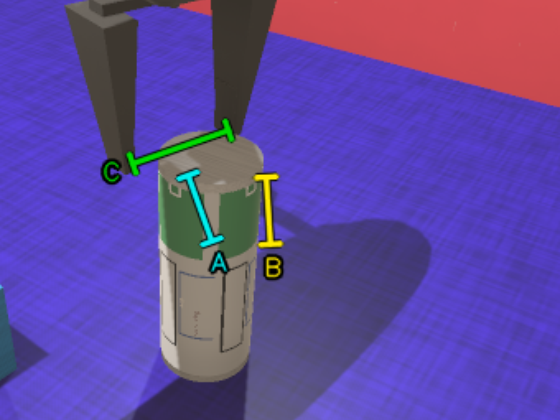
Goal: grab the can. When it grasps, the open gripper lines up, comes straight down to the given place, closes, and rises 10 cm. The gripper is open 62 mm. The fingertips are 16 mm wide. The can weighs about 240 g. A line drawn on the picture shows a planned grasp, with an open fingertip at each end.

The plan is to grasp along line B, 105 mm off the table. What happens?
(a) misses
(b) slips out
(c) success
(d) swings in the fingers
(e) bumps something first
b
